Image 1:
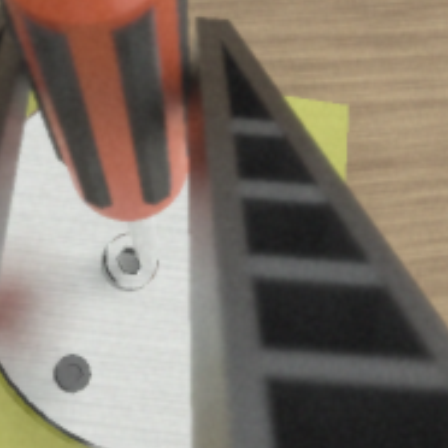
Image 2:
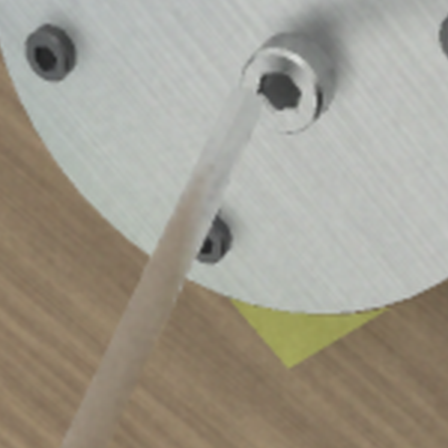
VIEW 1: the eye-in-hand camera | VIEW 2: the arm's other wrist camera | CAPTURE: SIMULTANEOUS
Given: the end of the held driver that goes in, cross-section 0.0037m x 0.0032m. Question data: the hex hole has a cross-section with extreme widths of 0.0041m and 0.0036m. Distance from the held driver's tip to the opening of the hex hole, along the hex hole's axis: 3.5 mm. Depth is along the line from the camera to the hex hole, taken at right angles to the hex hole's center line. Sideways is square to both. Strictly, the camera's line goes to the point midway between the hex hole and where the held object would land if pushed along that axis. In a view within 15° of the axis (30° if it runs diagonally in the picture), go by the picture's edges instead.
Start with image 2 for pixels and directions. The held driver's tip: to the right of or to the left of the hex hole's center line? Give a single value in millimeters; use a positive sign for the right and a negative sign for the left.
-1.8
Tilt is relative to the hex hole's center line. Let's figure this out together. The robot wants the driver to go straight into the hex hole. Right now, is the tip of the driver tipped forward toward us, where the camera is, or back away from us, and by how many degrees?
Forward toward us, 3 degrees.
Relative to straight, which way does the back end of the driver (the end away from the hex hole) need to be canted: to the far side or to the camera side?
Camera side
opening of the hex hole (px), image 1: (131, 259)
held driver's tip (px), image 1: (147, 255)
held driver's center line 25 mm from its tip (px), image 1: (139, 215)
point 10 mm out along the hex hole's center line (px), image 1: (144, 248)
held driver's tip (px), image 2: (247, 100)
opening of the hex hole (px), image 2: (279, 93)
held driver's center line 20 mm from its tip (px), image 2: (171, 261)
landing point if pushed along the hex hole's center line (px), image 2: (265, 80)
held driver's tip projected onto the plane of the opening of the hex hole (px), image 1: (143, 259)
